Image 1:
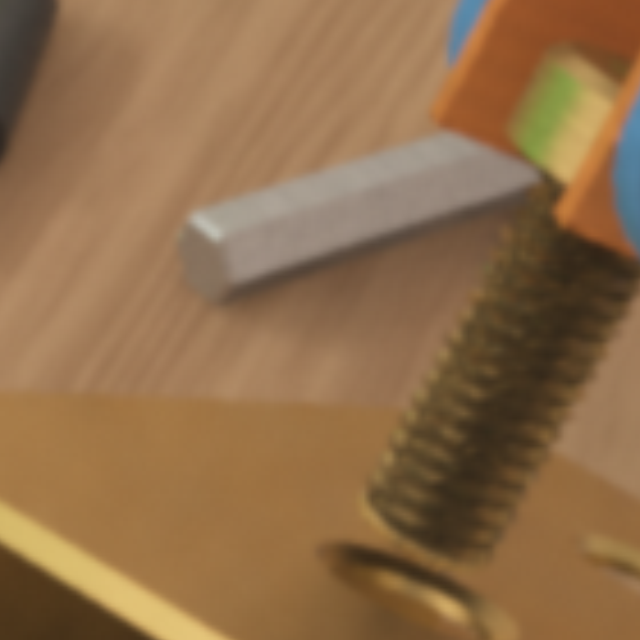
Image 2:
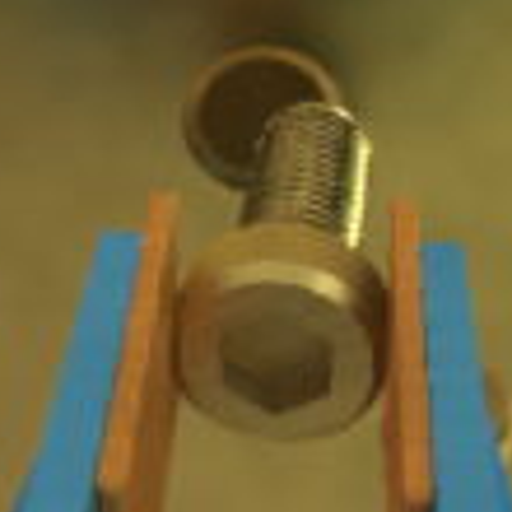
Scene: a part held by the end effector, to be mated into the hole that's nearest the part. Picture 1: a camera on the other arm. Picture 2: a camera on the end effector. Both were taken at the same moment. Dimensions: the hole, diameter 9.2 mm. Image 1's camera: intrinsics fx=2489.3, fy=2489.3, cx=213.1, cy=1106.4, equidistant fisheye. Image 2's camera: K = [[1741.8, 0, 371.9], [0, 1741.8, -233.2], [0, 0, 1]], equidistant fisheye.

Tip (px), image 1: (421, 534)
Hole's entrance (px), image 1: (418, 591)
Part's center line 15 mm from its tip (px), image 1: (554, 294)
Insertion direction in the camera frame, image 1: [-0.36, 0.81, 0.46]
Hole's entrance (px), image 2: (263, 122)
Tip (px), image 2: (315, 151)
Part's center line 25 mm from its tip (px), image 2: (279, 345)
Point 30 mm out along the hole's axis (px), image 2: (283, 358)
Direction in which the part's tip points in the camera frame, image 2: [0.05, -0.24, 0.97]
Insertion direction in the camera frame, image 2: [-0.09, -0.24, 0.97]
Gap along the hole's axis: 2.0 mm
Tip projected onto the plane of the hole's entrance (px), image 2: (314, 138)
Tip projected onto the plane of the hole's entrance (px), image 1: (406, 568)

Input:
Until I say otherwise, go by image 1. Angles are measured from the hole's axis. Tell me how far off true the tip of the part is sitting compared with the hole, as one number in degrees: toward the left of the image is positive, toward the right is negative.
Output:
5°

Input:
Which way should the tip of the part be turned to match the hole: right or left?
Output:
Right

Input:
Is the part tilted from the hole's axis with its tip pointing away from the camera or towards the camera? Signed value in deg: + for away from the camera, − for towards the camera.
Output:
7

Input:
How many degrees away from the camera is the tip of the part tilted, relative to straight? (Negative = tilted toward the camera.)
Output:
7°

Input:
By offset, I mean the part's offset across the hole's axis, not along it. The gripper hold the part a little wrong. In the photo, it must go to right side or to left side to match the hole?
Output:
Right side

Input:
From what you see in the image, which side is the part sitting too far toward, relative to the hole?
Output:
The left

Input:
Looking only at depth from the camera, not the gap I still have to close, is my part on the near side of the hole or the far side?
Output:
It's on the far side.

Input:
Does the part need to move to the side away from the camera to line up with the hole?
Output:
No
